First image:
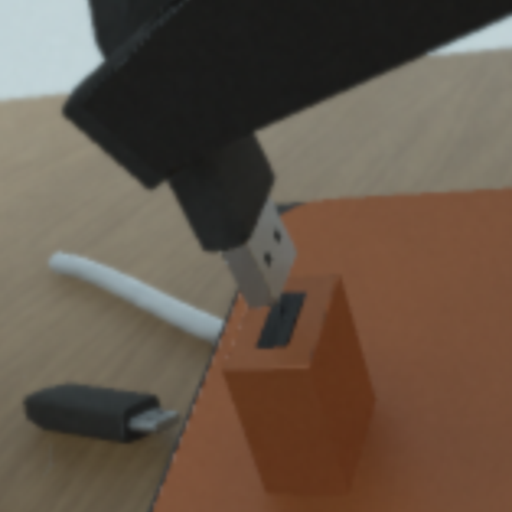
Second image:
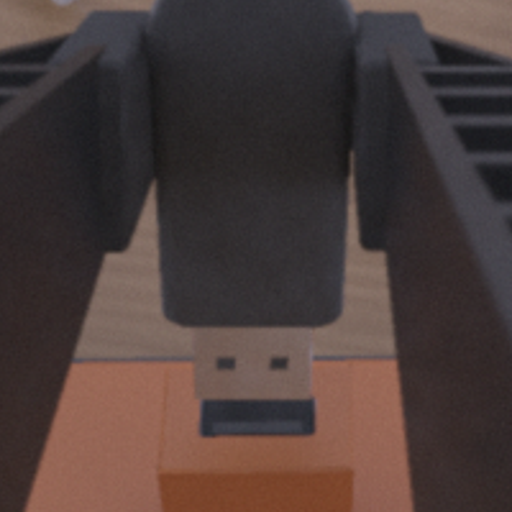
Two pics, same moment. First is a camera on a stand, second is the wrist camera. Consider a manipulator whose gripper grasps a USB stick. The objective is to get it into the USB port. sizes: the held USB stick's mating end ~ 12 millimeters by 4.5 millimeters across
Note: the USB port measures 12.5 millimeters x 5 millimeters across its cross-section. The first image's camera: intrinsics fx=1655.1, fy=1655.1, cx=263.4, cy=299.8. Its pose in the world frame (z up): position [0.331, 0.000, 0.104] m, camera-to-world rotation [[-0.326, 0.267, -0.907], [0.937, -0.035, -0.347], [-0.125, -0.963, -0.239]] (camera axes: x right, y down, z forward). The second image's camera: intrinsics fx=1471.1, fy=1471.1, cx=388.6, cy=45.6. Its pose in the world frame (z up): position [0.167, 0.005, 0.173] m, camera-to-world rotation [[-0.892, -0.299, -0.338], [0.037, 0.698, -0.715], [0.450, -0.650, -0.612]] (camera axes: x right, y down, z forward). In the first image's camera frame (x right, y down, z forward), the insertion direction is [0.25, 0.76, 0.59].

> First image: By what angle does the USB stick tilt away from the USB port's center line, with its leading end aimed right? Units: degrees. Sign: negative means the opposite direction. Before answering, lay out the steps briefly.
Leading end at (273,281)
30 mm back along its center line: (187,106)
If it were straight, that would be at (217,104)
The difference has a component of 29.5 px left
At about 7.6 px/mm, that's 29.5 / 7.6 = 3.9 mm
Its back end leans asin(3.9 / 30) = 7° that way, so its leading end points right
Final answer: +7
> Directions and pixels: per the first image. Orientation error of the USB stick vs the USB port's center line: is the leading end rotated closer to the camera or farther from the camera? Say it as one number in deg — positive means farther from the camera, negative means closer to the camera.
-5
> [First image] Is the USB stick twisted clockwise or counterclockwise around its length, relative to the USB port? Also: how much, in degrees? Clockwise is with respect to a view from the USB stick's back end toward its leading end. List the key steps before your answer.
Across its leading end, its midline runs from (259,283) to (288,278)
Matched to the USB port, that would run from (259,283) to (288,278)
So it's rolled about 0°
Final answer: 0°
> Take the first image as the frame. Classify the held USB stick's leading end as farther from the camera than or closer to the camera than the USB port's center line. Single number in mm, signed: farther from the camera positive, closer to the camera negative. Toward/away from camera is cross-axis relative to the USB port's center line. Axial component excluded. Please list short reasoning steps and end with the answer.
The first image: leading end at (273,281), USB port at (281,319)
The second image: leading end at (253,384), USB port at (257,416)
Let g be the gap along the axis, d the offset away from the first image's camera, and s the offset to the right in the first image
s ≈ 0.6 mm
In the first image it looks 5.5 mm out along the axis: 0.8 g + 0.61 d = 5.5
In the second image it looks -0.3 mm across the axis (right is positive): 0.93 d + 0.36 s = -0.3
Solving: g = 7.3 mm, d = -0.6 mm
Final answer: -0.6
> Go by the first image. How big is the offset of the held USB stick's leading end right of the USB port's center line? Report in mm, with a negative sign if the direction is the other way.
+0.6
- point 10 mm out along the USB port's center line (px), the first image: (264,265)
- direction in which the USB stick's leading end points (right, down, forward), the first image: [0.38, 0.76, 0.52]
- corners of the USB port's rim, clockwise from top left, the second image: (200,396), (315,395), (315,435), (198,437)
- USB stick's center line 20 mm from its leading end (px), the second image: (253,242)
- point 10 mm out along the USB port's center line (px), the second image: (255,363)
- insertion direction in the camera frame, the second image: [-0.04, 0.72, 0.70]
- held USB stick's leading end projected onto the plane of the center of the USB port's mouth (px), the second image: (255,422)
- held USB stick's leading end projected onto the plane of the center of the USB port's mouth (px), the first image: (286,320)
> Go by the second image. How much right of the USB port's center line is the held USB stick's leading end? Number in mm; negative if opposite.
-0.3
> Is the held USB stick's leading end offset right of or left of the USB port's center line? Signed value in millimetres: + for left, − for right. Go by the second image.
+0.3
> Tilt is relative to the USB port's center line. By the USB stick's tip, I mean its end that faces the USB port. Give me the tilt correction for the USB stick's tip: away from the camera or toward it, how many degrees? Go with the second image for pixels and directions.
Away from the camera, 9°
